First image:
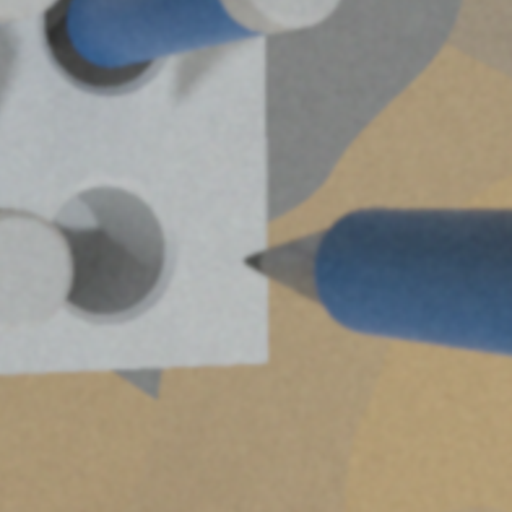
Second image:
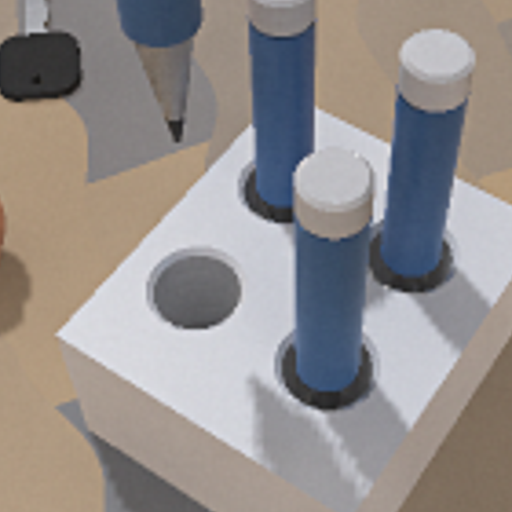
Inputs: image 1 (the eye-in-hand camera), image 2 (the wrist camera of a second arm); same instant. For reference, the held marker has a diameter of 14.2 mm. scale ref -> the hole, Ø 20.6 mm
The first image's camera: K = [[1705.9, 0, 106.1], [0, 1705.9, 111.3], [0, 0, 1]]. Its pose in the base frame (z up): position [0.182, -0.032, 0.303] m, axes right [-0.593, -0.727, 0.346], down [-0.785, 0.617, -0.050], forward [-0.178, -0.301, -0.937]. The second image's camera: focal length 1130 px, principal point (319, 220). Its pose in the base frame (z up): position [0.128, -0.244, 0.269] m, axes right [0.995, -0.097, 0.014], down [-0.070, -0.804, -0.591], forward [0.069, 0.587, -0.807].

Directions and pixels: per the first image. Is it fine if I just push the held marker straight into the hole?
Yes. It's lined up and straight, so push it straight in.
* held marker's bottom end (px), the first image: (248, 260)
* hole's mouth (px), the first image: (109, 250)
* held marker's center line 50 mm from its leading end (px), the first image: (455, 277)
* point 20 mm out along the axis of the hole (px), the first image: (156, 254)
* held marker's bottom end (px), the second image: (177, 140)
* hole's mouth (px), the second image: (196, 288)
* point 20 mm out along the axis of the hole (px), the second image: (190, 238)
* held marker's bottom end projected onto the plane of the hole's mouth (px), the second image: (197, 287)
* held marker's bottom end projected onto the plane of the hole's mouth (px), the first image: (107, 250)
